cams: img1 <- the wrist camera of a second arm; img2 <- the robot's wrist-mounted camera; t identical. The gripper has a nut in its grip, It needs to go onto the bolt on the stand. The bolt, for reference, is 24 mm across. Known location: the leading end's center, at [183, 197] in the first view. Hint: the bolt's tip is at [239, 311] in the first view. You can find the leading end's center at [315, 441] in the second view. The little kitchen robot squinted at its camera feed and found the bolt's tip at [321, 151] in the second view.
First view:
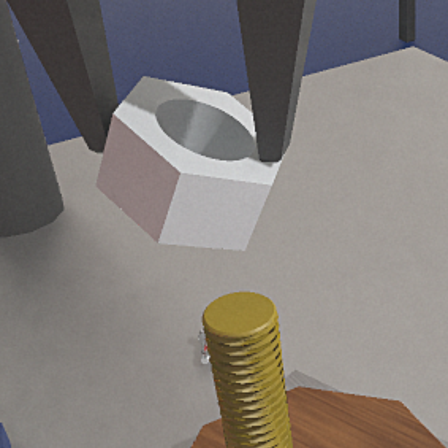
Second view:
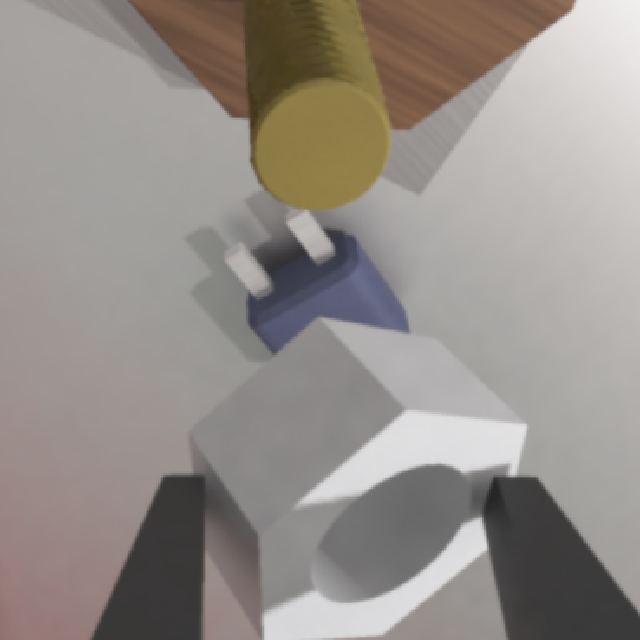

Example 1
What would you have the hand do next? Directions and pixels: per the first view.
Swing the nut's rear end 24 deg left and 9 deg farther from the camera, pivoting on its leading end. Shift the nut 10.1 mm right and 16.3 mm farther from the camera. Then slide it straight on.
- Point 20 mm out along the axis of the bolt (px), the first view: [231, 256]
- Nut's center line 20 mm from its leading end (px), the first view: [205, 130]
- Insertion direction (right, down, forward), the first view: [0.03, 0.76, 0.65]
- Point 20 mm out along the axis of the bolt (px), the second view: [331, 215]
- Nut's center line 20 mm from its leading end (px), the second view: [391, 534]
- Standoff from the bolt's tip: 48.9 mm
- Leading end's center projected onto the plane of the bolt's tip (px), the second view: [296, 250]
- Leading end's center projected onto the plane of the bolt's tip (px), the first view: [211, 348]
